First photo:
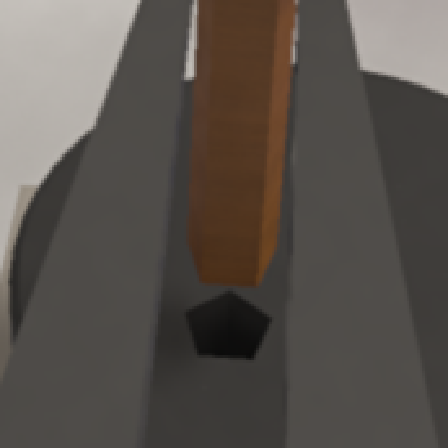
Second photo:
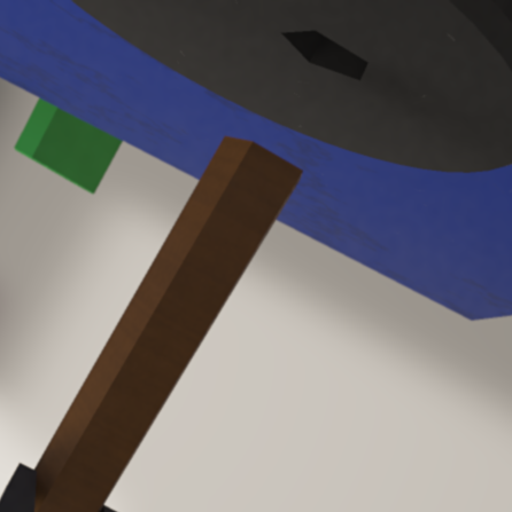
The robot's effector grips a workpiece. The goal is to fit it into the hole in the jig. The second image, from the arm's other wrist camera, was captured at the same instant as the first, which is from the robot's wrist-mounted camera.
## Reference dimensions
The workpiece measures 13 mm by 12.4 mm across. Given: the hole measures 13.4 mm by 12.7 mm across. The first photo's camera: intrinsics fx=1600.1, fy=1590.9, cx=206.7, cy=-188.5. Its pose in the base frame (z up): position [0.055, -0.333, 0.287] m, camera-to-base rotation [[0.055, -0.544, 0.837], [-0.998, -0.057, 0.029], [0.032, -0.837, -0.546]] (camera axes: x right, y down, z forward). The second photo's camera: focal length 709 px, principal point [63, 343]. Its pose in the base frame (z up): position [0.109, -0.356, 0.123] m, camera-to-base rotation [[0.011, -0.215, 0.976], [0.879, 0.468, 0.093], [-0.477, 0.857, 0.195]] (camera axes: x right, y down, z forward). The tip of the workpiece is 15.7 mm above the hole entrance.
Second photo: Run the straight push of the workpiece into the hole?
Yes. It's lined up and straight, so guide it straight in.
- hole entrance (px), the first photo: [227, 326]
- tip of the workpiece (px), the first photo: [231, 255]
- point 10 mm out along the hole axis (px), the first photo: [230, 282]
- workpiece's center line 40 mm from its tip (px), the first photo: [243, 47]
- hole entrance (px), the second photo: [326, 54]
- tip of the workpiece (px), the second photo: [266, 157]
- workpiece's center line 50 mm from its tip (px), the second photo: [96, 446]
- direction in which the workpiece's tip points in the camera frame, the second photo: [0.48, -0.86, -0.19]
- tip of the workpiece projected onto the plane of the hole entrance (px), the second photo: [327, 54]
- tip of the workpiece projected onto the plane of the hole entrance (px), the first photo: [226, 326]
